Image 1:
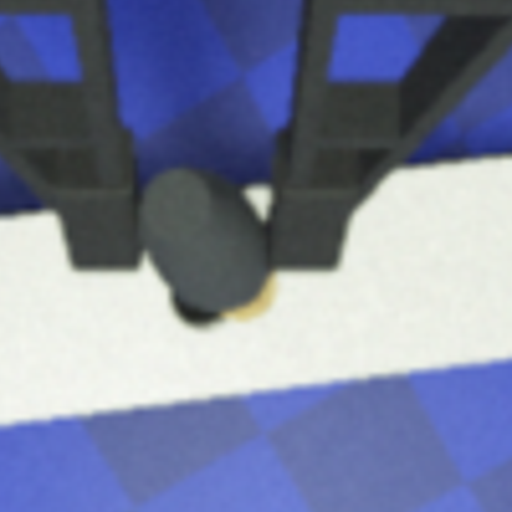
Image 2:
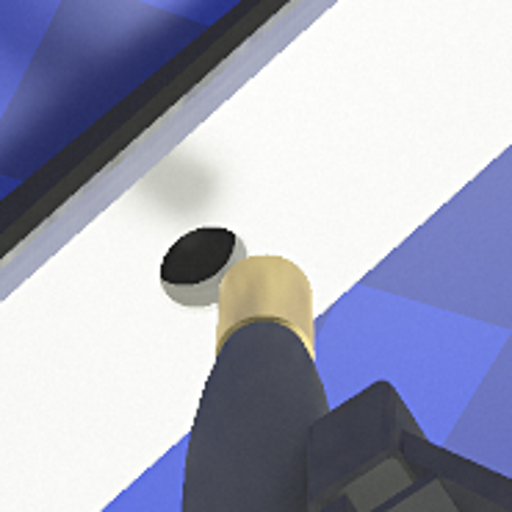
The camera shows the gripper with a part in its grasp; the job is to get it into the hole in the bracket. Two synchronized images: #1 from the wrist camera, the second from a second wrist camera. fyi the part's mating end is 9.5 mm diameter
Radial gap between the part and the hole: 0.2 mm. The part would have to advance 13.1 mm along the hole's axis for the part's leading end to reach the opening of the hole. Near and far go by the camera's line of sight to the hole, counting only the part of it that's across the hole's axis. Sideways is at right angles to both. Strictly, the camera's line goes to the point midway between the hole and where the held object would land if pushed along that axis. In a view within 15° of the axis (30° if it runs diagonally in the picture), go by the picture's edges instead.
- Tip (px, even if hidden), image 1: [244, 287]
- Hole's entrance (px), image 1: [203, 296]
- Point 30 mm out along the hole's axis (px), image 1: [224, 326]
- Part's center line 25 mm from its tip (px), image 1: [220, 258]
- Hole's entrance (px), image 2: [205, 269]
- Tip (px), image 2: [265, 294]
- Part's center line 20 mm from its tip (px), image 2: [263, 402]
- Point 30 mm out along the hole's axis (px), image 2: [299, 439]
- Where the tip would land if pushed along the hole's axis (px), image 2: [226, 227]
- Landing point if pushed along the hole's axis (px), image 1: [233, 276]
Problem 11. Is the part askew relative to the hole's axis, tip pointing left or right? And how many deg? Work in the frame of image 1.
13° right
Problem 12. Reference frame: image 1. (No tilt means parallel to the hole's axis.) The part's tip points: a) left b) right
b
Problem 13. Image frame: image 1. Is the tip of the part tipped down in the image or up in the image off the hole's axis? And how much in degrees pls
14° down
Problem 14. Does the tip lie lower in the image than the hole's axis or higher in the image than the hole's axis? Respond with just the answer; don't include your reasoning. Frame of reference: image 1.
Higher
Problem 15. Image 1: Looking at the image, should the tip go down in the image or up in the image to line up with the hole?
Down
